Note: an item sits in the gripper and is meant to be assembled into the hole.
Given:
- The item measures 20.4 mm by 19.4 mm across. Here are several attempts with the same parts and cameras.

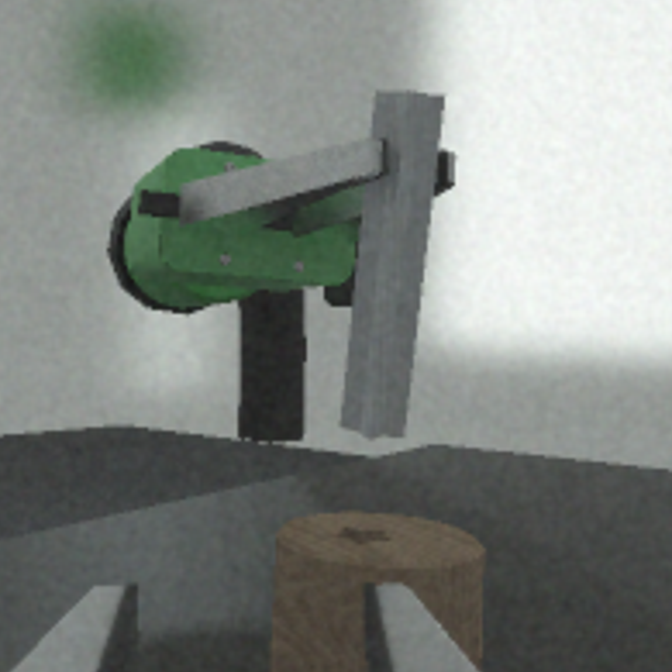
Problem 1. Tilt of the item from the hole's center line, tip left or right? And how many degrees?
4.2° left

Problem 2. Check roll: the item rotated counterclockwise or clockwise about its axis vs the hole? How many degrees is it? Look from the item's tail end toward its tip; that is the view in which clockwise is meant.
1.5° clockwise

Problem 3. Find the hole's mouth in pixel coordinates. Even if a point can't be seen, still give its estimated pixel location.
x=362, y=535

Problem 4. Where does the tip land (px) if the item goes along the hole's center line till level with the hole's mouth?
x=369, y=526

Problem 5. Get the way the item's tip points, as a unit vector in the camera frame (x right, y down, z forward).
[-0.09, 0.98, 0.16]

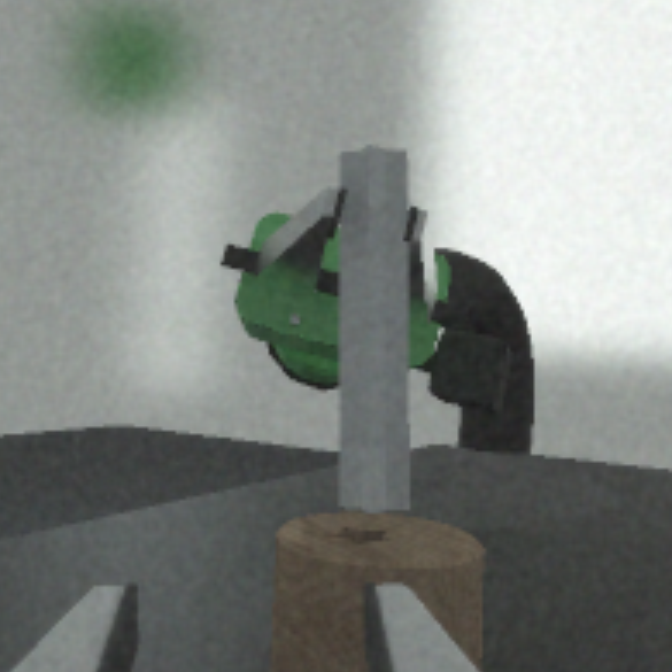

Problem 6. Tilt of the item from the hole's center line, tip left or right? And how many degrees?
2.1° right

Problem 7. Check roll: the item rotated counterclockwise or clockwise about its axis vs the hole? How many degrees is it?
3.0° clockwise

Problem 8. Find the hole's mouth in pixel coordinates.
x=362, y=535

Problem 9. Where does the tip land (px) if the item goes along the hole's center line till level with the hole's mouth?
x=374, y=541

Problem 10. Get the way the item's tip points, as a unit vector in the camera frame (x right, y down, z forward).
[-0.01, 1.00, -0.09]
